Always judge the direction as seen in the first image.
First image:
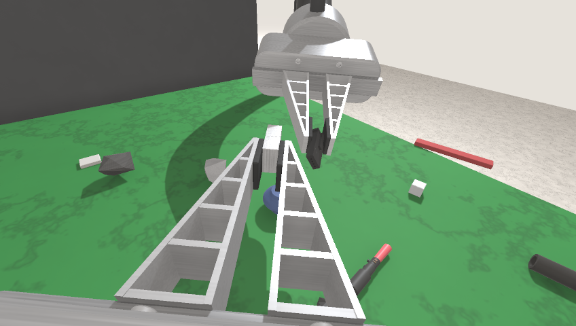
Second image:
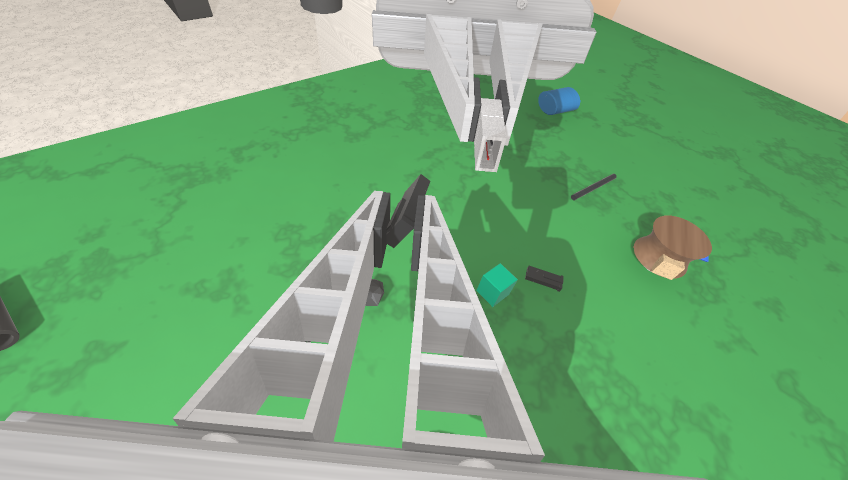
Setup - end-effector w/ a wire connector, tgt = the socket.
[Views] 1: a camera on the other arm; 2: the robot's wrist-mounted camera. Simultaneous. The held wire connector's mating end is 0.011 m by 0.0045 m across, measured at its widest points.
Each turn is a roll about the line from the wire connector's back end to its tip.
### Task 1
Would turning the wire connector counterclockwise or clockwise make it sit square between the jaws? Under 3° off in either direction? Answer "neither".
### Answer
Clockwise
